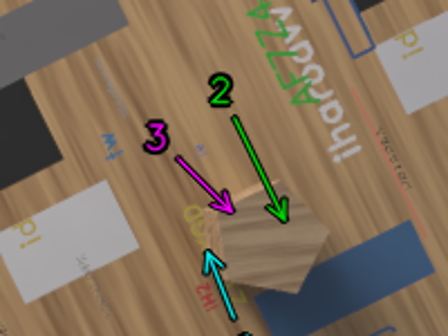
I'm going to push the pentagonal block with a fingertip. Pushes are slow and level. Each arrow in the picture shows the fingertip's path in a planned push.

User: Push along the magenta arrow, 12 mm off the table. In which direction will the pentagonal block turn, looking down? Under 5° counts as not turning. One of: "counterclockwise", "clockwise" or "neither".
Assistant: neither
